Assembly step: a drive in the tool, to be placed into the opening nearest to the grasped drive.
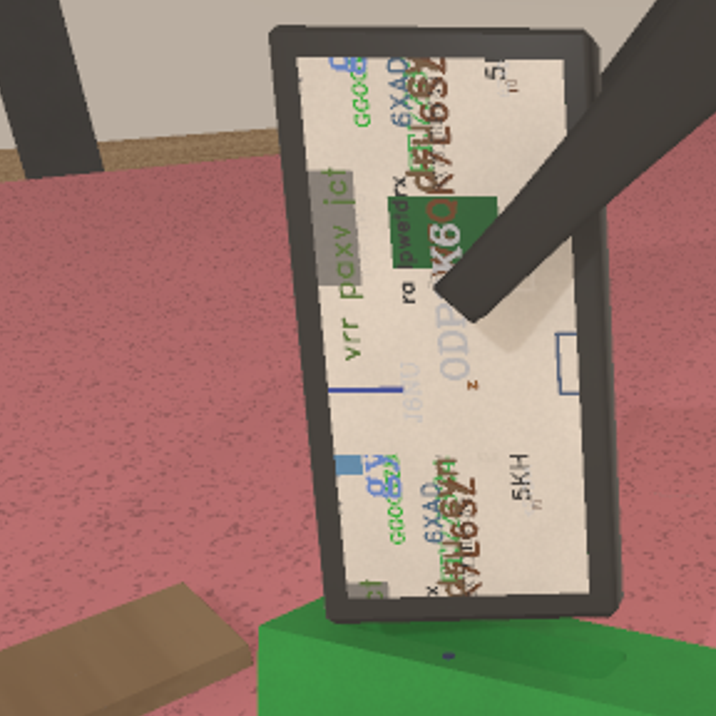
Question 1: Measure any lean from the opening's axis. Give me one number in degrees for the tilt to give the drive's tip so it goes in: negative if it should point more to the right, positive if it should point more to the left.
+6°
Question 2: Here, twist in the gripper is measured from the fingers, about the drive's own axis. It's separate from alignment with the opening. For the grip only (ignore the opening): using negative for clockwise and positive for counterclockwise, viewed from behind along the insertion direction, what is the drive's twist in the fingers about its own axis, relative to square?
-23°
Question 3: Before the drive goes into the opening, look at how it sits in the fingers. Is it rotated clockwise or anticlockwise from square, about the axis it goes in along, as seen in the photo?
It's rotated clockwise from square.
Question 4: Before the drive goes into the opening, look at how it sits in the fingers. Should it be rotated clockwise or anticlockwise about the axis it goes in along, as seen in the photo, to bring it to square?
It should be rotated anticlockwise.
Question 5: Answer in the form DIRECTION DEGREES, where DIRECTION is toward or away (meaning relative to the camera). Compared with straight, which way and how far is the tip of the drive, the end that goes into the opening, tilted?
toward 4
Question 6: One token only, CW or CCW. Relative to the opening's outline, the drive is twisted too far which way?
CCW
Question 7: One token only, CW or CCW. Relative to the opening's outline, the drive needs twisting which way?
CW
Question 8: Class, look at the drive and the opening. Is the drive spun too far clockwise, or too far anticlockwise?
anticlockwise
